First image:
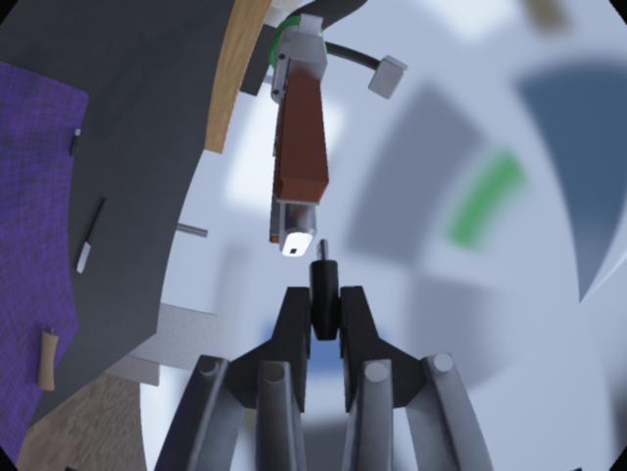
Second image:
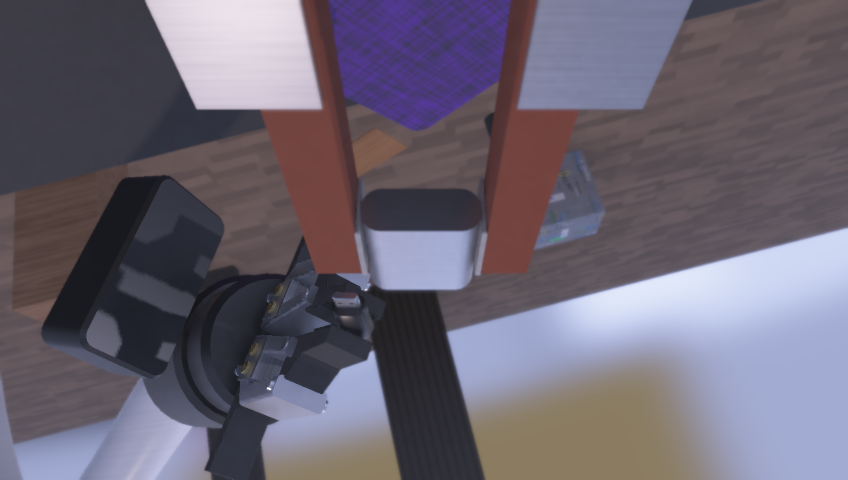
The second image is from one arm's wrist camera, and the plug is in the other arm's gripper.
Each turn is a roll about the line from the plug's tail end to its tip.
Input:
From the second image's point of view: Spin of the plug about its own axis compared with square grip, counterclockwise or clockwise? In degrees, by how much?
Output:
Counterclockwise, 13°
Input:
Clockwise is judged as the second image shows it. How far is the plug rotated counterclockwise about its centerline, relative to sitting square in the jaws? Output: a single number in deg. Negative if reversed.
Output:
+13
